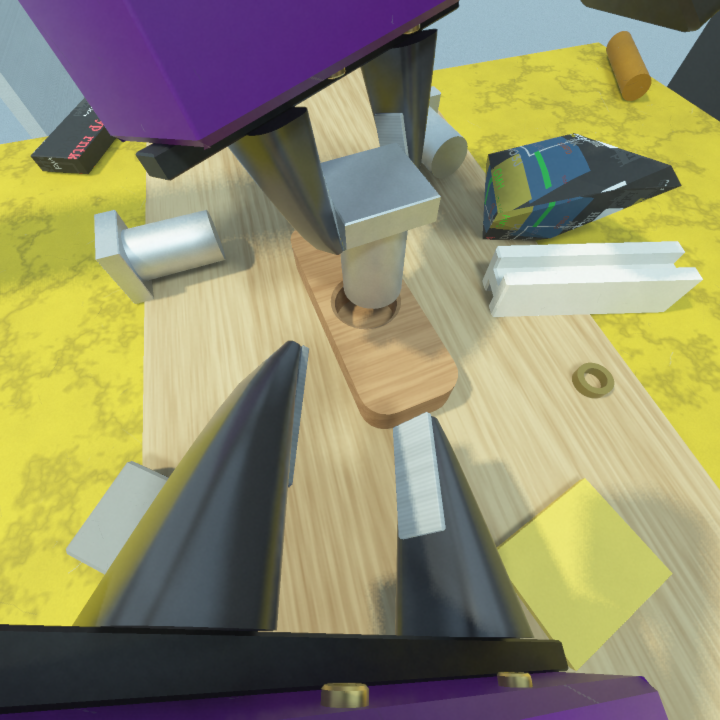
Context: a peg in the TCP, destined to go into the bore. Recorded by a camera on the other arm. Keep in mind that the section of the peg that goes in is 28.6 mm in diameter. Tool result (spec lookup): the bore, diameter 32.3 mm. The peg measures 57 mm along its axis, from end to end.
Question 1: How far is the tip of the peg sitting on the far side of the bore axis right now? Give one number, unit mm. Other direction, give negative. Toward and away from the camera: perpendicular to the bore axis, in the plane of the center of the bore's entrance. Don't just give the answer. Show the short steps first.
Tip at [372, 285], bore at [365, 300]
Gap along the axis ≈ 8.8 mm
Pushed straight in, it lands at [371, 296]
Its miss has a component of 3.4 px away from the camera
Scale that way ≈ 1.53 px/mm
Offset = 3.4 / 1.53 = 2.2 mm
Answer: 2.2

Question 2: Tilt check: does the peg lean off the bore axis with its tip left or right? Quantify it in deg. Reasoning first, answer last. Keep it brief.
Tip at [372, 285]
50 mm back along its center line: [372, 196]
If it were straight, that would be at [375, 196]
The difference has a component of 2.9 px left
At about 2.67 px/mm, that's 2.9 / 2.67 = 1.1 mm
Its upper end leans asin(1.1 / 50) = 1° that way, so its tip points right
Answer: right, 1 degree

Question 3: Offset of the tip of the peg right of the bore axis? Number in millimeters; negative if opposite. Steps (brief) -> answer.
Tip at [372, 285], bore at [365, 300]
Gap along the axis ≈ 8.8 mm
Pushed straight in, it lands at [371, 296]
Its miss has a component of 6.0 px right
Scale that way ≈ 1.94 px/mm
Offset = 6.0 / 1.94 = 3.1 mm
Answer: 3.1
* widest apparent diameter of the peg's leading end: 58 px
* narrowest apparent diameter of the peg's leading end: 44 px
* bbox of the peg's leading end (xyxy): [343, 264, 401, 308]
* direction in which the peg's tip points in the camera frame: [0.03, 0.49, 0.87]
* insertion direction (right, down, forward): [0.00, 0.49, 0.87]
